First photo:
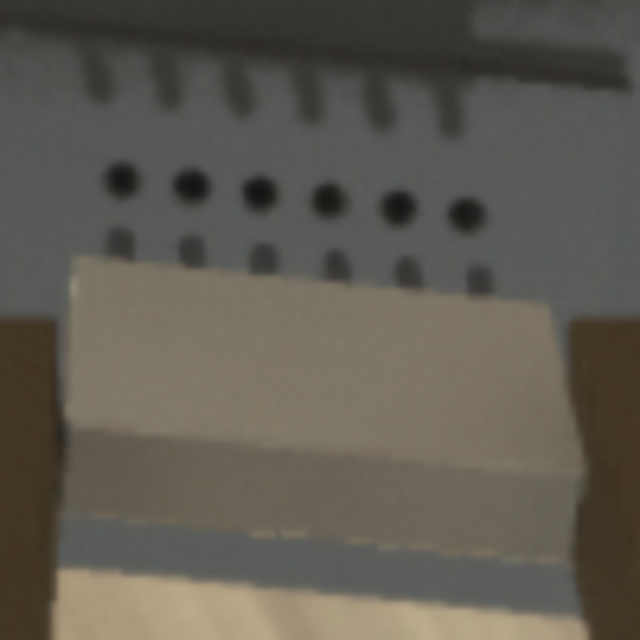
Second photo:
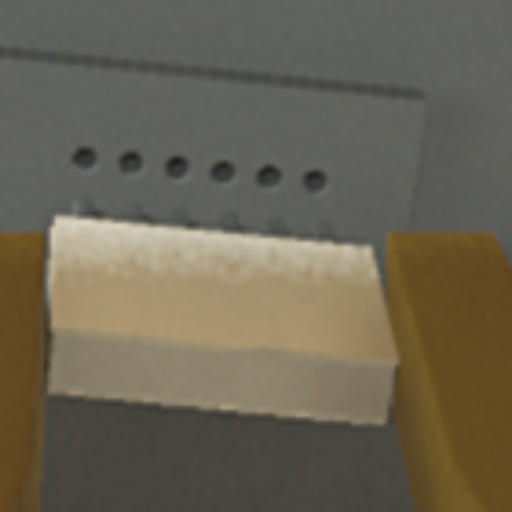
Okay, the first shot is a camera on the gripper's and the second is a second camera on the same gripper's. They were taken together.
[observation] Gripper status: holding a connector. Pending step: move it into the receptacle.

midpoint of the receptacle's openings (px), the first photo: [294, 198]
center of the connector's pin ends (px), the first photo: [299, 259]
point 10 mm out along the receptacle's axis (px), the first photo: [303, 293]
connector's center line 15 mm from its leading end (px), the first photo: [314, 420]
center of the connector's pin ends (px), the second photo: [204, 216]
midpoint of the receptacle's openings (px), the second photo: [200, 171]
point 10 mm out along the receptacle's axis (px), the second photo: [206, 236]
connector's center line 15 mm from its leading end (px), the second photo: [215, 327]
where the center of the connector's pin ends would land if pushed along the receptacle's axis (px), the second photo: [200, 173]
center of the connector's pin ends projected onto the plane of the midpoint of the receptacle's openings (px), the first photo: [293, 195]
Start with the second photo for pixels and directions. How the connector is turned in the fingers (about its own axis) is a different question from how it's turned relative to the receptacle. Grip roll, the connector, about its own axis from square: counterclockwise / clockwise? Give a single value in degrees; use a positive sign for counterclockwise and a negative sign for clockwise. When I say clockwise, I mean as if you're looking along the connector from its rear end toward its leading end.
-6
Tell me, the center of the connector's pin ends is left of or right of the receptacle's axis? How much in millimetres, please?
0.0 mm
